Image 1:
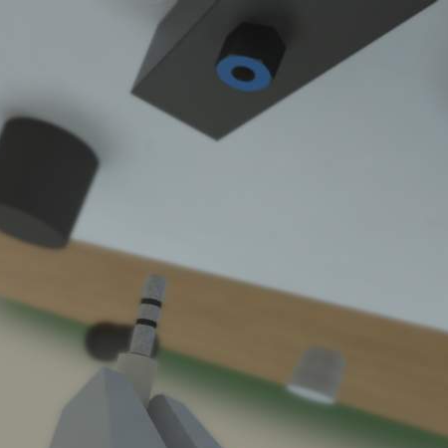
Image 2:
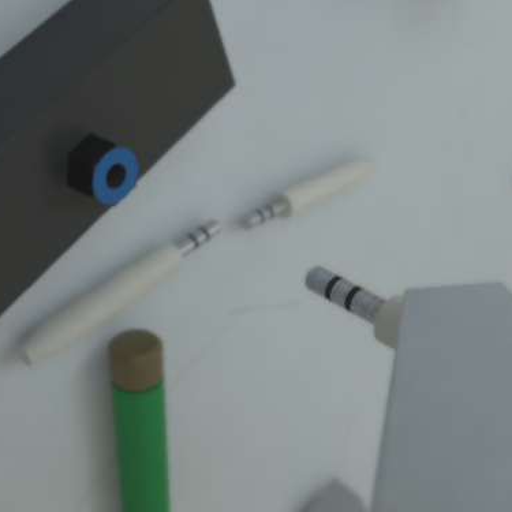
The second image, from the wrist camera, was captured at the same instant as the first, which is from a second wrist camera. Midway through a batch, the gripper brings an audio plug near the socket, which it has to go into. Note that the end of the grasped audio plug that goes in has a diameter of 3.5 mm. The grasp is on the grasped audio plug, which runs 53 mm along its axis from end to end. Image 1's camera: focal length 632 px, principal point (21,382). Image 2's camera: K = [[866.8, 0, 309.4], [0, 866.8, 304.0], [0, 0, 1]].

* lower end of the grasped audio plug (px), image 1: (157,277)
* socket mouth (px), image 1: (243,73)
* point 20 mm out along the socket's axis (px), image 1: (200,181)
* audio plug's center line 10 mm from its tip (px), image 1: (143,335)
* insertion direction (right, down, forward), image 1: [0.38, -0.92, 0.04]
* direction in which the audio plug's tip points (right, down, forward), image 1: [0.25, -0.96, 0.13]
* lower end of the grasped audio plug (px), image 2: (311,276)
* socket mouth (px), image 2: (115,176)
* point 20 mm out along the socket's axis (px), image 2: (212,220)
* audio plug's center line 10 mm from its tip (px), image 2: (367,305)
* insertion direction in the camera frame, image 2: [-0.79, -0.39, 0.47]
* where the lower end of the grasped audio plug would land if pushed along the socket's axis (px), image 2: (114,184)
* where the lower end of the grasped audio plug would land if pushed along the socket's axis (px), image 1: (241,68)
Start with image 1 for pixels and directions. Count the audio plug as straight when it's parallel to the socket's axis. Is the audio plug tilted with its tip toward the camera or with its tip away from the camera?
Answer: It's tilted 3.6° with its tip away from the camera.
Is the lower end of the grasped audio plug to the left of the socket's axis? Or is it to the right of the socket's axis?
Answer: left
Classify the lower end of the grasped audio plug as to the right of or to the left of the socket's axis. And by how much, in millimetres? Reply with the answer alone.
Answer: 1 mm left
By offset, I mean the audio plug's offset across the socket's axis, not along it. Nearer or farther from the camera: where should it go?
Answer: farther
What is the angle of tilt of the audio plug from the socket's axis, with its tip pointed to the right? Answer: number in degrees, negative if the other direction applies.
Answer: -8.4
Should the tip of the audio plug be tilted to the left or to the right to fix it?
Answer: The tip should be tilted to the right.
